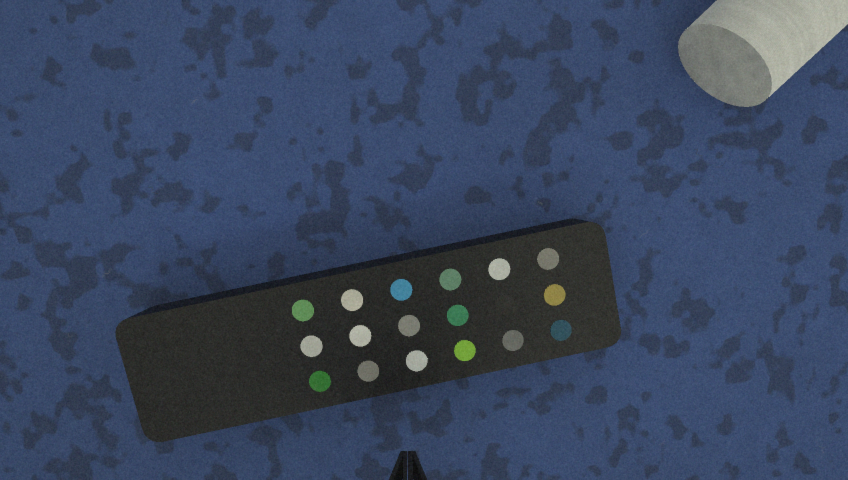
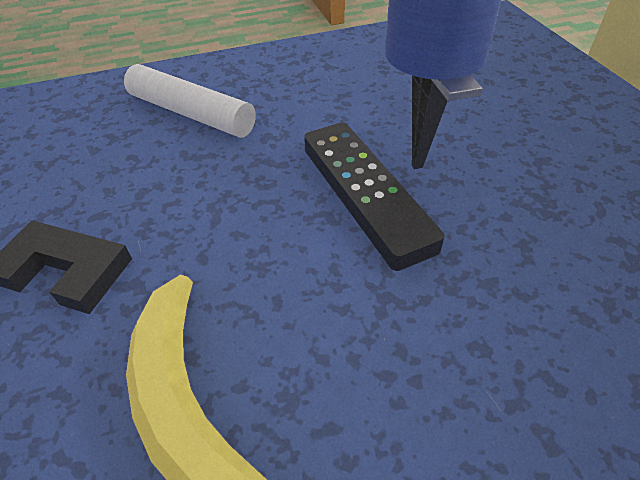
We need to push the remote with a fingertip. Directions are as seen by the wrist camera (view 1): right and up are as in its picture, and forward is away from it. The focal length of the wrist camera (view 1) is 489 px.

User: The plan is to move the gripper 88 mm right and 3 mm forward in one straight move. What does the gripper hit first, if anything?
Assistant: Nothing

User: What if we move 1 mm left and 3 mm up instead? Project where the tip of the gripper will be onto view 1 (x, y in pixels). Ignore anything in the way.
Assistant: (405, 453)

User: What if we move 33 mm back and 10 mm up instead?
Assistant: (403, 478)
